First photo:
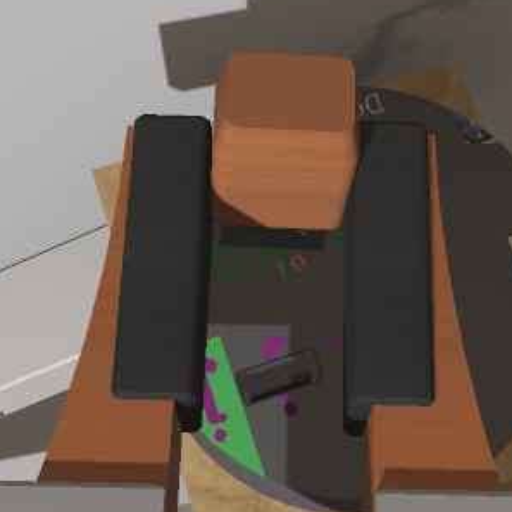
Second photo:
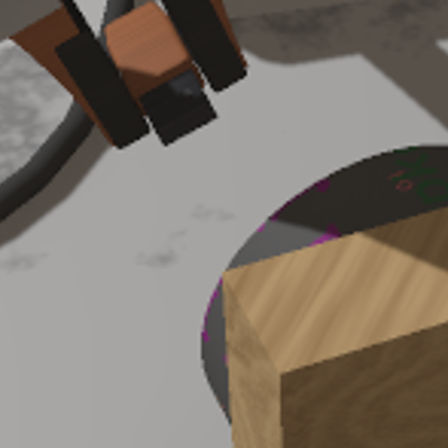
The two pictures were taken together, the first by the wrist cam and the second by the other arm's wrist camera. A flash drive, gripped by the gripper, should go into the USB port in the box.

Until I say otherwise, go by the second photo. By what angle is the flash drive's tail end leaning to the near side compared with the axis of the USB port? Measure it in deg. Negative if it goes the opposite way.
-1
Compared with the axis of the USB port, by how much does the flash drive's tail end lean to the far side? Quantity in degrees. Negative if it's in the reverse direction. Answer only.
1
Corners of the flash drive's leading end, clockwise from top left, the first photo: (221, 210), (323, 215), (323, 251), (219, 246)
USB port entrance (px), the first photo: (279, 376)
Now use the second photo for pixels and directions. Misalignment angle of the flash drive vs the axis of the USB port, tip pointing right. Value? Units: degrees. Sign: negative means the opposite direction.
-2
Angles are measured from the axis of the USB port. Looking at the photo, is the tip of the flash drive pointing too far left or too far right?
It's pointing too far left.
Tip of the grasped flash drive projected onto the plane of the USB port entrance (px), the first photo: (268, 349)
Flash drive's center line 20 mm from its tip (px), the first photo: (281, 157)
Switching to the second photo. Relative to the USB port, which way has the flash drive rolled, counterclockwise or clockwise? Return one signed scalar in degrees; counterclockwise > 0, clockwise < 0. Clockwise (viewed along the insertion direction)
-20
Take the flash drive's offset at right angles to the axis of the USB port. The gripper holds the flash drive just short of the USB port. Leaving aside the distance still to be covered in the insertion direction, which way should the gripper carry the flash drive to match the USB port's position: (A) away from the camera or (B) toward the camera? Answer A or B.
B
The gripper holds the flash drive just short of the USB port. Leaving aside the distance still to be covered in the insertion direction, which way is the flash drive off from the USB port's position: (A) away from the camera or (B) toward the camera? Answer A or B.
A
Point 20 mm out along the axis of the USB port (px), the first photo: (281, 341)
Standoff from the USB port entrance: 52.1 mm
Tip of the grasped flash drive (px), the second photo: (187, 125)
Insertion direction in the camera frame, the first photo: [-0.04, 0.43, 0.90]
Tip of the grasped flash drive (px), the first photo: (272, 230)
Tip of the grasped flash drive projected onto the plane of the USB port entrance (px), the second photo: (291, 300)
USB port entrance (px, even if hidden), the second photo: (292, 281)
